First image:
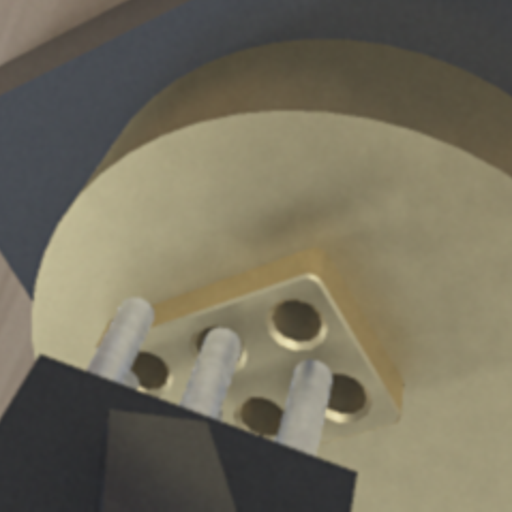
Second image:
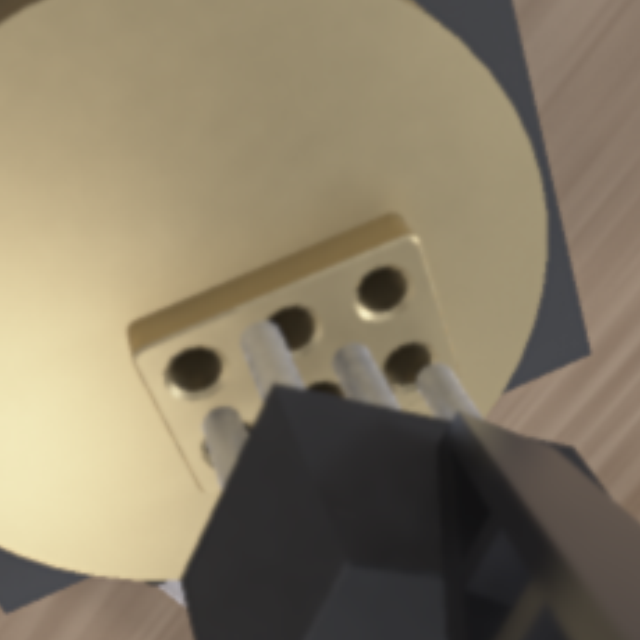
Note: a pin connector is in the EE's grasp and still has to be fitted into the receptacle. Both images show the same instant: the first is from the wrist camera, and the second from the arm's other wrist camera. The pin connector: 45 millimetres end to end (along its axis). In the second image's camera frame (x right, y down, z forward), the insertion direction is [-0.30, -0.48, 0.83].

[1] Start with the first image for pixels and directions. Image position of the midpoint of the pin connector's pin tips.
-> (214, 378)

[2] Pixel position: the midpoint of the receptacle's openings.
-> (240, 385)

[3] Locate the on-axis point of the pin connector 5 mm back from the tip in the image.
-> (205, 403)

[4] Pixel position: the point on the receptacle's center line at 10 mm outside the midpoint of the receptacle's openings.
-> (224, 437)

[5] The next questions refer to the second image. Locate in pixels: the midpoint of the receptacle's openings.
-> (306, 370)

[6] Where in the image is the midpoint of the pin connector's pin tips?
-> (330, 400)

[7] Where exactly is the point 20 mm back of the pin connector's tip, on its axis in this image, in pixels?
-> (382, 507)

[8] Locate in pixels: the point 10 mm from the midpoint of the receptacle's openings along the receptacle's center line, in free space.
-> (328, 418)

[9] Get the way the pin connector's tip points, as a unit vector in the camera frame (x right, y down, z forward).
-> [-0.31, -0.49, 0.82]

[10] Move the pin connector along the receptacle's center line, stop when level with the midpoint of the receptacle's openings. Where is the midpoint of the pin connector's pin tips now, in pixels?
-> (325, 388)

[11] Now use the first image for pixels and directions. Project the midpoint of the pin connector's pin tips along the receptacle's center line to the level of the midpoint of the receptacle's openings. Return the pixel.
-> (218, 366)

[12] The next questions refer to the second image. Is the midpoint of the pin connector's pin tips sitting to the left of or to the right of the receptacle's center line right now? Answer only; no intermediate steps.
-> Right

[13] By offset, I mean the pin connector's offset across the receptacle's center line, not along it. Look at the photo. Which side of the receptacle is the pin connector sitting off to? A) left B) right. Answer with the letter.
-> B

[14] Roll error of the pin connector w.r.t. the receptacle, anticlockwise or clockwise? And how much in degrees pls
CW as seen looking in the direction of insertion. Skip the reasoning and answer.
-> 42.4 deg clockwise

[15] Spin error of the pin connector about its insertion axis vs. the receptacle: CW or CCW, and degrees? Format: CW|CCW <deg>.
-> CW 42.4

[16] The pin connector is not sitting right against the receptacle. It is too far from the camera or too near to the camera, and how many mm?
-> Too far from the camera, by 4 mm.

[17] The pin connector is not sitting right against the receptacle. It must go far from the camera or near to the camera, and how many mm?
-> Near to the camera, by 4 mm.

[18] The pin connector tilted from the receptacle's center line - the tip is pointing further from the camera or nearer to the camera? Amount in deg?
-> 0.8 deg nearer

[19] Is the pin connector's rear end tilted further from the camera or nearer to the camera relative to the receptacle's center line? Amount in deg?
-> 0.8 deg further
